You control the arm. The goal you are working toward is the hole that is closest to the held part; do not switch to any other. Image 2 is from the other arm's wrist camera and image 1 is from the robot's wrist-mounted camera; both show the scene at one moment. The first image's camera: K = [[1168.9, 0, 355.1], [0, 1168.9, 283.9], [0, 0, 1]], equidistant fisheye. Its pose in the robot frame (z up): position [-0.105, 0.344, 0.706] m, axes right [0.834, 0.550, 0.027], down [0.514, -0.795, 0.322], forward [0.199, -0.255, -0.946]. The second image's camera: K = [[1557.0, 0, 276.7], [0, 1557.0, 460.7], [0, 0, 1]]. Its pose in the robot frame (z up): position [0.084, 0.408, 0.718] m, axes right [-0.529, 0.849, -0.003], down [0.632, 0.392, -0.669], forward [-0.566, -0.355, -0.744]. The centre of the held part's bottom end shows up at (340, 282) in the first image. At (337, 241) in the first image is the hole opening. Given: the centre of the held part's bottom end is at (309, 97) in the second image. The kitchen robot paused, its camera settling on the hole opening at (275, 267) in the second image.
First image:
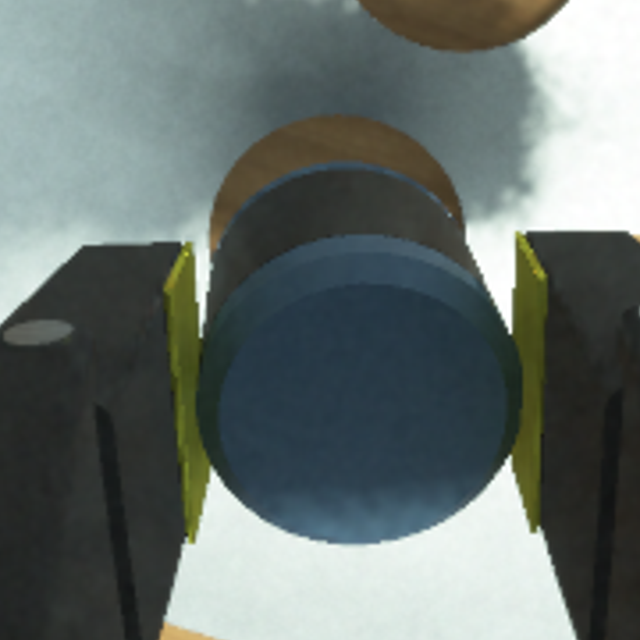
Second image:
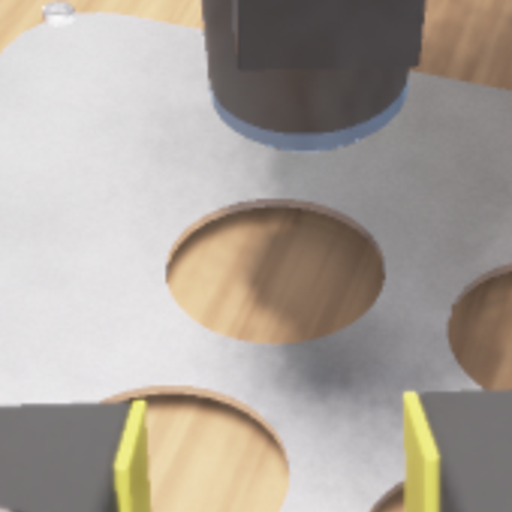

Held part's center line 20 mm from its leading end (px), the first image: (353, 359)
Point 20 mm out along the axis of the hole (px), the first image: (339, 288)
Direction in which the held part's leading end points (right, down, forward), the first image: [-0.07, -0.36, 0.93]
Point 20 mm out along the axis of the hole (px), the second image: (274, 167)
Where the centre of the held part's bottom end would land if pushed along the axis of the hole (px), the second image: (306, 267)
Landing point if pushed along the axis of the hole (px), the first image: (337, 206)
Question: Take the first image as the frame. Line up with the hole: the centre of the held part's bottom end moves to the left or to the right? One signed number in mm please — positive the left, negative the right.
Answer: 0.2
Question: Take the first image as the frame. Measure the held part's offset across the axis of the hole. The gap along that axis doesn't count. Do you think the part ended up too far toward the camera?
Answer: Yes
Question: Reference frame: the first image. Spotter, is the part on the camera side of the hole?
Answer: Yes
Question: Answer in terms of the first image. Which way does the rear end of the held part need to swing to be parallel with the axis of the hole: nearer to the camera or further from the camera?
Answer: Nearer
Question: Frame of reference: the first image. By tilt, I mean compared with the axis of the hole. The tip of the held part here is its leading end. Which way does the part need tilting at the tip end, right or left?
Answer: Right
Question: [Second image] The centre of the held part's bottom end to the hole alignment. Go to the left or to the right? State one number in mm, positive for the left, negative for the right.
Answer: 5.1
